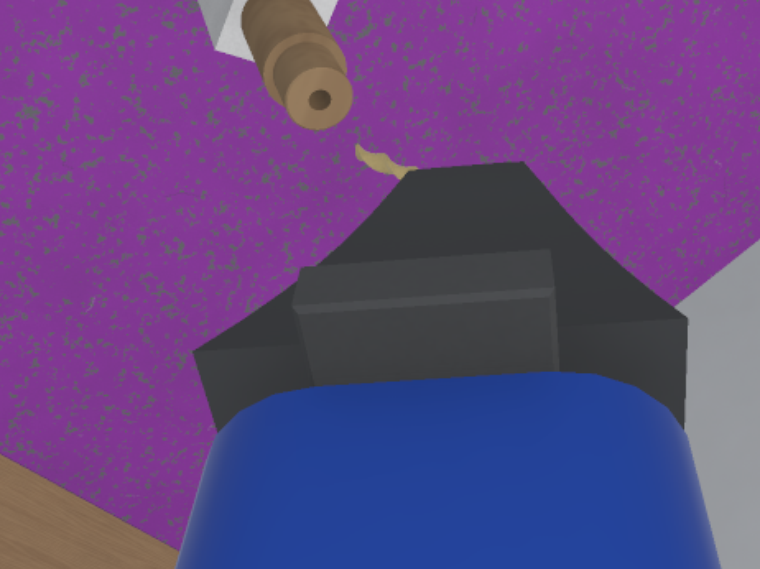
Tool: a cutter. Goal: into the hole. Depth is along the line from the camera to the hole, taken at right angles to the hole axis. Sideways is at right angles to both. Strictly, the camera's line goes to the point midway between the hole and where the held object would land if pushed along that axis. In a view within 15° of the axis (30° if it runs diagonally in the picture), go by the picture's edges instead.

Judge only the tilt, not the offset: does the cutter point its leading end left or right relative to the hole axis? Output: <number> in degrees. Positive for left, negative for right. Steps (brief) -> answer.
Leading end at (358, 152)
10 mm back along its center line: (391, 166)
If it were straight, that would be at (372, 177)
The difference has a component of 22.2 px right
At about 5.52 px/mm, that's 22.2 / 5.52 = 4.0 mm
Its rear end leans asin(4.0 / 10) = 24° that way, so its leading end points left
Final answer: 24

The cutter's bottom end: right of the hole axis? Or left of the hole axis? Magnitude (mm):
Right, 2.0 mm

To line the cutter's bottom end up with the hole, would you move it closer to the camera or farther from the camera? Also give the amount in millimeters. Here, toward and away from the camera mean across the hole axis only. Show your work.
Leading end at (358, 152), hole at (319, 100)
Gap along the axis ≈ 19.8 mm
Pushed straight in, it lands at (334, 107)
Its miss has a component of 13.8 px farther from the camera
Scale that way ≈ 4.36 px/mm
Offset = 13.8 / 4.36 = 3.2 mm
Final answer: Closer, 3.2 mm

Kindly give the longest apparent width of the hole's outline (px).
23 px

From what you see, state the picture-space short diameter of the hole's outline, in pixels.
20 px

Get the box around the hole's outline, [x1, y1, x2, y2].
[308, 89, 331, 110]

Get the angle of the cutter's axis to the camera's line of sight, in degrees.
41°

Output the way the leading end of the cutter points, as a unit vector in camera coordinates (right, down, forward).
[-0.66, -0.29, 0.70]
